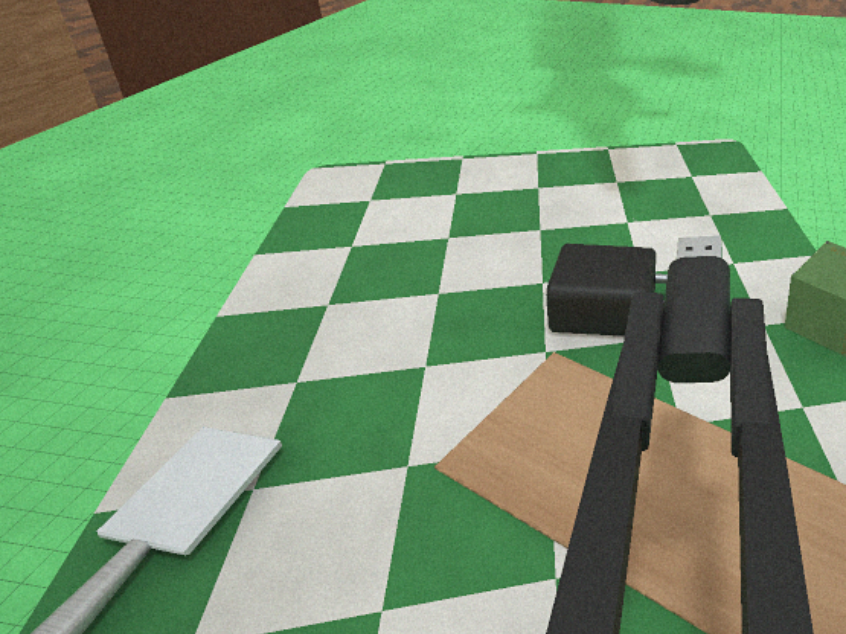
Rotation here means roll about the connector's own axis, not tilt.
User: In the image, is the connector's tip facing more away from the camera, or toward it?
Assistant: Away

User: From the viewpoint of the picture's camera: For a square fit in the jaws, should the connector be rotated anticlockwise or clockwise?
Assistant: Clockwise
